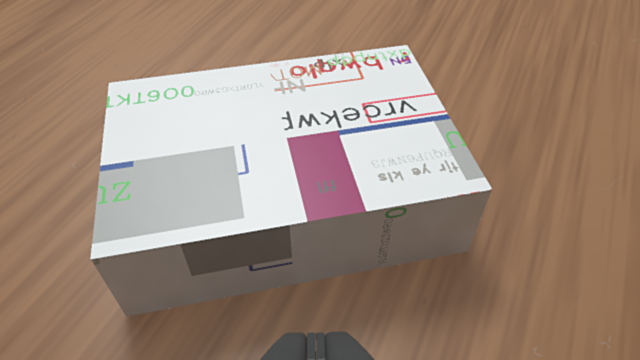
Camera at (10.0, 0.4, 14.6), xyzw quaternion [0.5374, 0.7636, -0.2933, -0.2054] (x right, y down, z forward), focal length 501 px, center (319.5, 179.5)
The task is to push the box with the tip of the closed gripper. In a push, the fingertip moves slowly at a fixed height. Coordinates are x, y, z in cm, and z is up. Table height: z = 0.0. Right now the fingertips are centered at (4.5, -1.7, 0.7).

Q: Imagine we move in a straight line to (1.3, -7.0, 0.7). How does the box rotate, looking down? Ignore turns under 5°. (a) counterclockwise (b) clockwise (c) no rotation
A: b

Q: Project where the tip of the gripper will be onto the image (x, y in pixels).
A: (204, 218)
